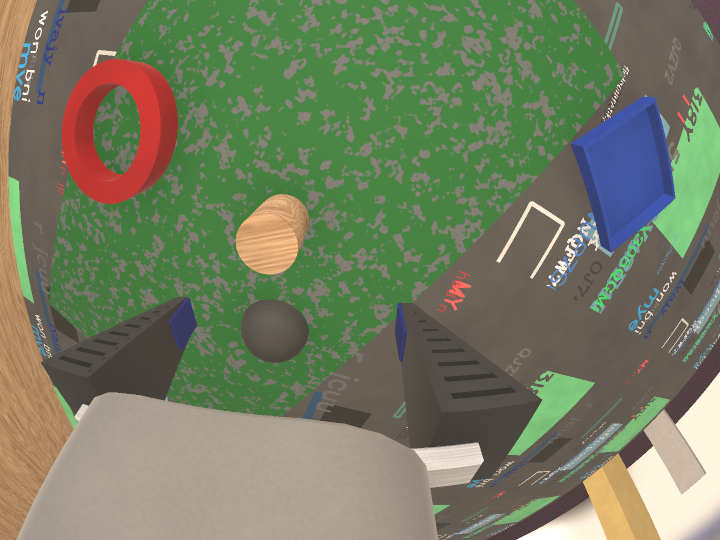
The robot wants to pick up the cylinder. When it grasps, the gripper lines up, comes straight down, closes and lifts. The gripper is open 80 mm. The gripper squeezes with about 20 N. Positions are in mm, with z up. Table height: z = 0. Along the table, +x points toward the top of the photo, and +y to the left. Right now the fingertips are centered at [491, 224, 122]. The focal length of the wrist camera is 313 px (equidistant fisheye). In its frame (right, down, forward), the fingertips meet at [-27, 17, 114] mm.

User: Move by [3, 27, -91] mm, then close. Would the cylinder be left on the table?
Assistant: No.

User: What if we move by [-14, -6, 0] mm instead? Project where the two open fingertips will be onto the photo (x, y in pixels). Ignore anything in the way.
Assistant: [215, 339] and [409, 346]

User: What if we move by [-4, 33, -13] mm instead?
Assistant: [150, 301] and [312, 309]
